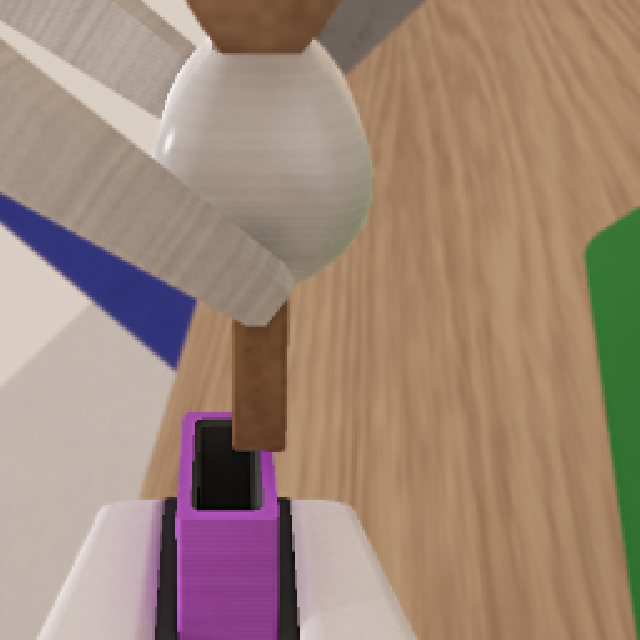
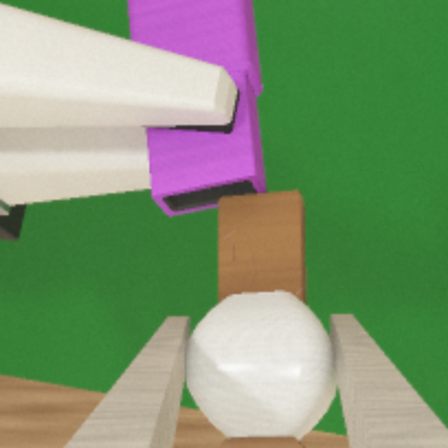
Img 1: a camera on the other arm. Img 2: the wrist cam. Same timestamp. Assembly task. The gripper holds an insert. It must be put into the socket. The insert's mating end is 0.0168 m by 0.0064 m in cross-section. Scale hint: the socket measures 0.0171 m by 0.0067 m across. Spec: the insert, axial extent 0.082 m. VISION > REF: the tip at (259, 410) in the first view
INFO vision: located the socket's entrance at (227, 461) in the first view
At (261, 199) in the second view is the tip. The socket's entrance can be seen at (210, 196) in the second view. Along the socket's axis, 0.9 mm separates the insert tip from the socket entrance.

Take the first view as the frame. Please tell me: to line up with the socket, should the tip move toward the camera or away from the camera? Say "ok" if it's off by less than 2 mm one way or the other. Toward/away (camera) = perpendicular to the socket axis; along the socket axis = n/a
toward
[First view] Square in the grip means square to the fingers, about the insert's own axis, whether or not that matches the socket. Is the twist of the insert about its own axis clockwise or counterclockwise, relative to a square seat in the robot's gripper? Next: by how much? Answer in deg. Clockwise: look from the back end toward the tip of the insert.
counterclockwise, 10°
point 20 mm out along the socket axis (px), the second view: (219, 291)
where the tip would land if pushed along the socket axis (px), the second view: (261, 195)
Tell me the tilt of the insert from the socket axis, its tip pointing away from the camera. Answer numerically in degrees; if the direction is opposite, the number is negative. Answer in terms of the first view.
6
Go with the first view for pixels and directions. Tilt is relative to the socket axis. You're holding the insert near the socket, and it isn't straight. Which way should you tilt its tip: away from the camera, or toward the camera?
toward
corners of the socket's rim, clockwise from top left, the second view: (164, 198), (247, 181), (255, 194), (175, 210)
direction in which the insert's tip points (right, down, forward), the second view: [0.00, -0.99, 0.17]
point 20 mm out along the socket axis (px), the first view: (226, 302)
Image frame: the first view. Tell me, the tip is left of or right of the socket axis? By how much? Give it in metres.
right, 0.0039 m
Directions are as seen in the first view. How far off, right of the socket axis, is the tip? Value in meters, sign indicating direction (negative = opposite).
0.0039
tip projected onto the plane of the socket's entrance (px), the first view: (259, 417)
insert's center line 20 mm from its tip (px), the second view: (262, 294)
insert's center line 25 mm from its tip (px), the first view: (260, 232)
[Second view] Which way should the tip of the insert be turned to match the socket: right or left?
Left
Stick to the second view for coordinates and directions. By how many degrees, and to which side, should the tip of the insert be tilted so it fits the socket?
5° to the left
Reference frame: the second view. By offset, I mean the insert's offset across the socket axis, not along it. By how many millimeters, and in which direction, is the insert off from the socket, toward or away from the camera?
2.2 mm away from the camera
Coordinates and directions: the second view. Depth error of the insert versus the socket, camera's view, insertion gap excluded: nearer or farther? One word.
farther
